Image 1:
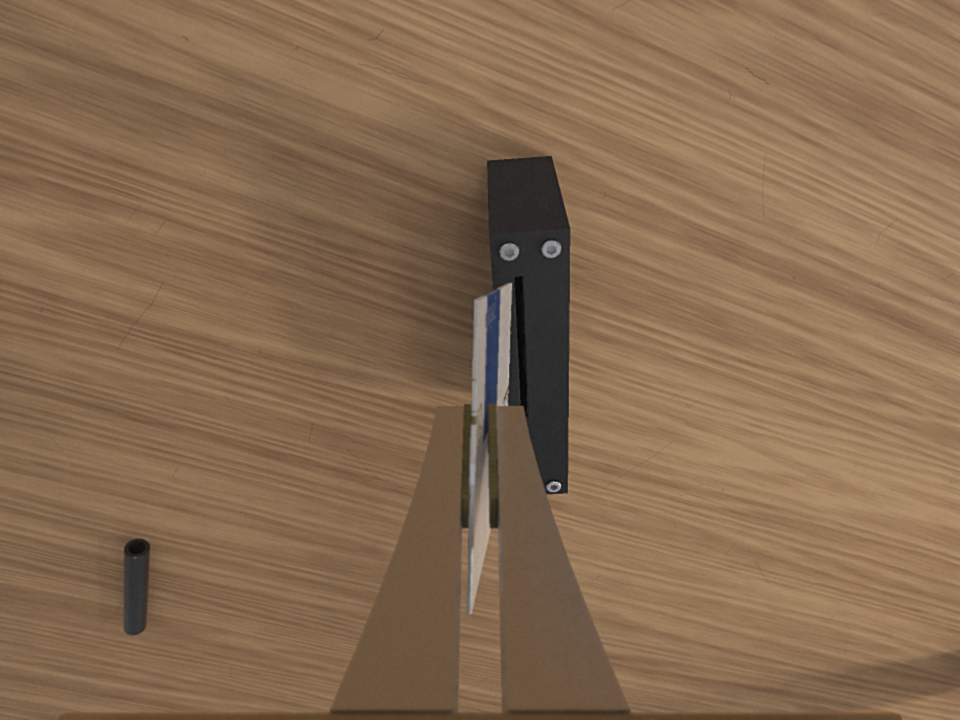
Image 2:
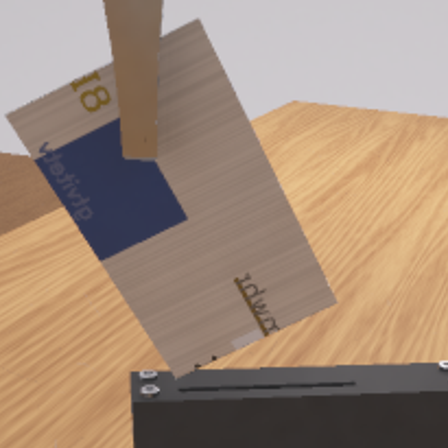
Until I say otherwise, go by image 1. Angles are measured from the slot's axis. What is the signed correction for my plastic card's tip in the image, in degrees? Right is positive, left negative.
-4°
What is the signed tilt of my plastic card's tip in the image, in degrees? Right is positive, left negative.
4°
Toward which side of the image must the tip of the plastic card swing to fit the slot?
Left
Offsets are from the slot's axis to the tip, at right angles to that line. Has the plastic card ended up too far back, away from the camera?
No
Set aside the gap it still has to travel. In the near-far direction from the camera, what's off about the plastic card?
It's too near the camera.
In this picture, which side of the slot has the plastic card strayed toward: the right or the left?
It has strayed toward the left.
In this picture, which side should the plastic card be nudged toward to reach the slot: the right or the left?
It should be nudged toward the right.
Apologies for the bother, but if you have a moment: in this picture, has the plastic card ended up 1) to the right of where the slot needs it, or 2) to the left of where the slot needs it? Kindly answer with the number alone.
2
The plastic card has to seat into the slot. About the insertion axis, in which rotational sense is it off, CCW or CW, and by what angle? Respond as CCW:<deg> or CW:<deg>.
CW:4
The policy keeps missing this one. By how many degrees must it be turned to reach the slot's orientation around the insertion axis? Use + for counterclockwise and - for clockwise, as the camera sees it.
4°
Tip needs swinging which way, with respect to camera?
Toward the camera.
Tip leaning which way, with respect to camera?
Away from the camera.
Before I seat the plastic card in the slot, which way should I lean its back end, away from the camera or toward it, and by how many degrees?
Away from the camera, by 28 degrees.
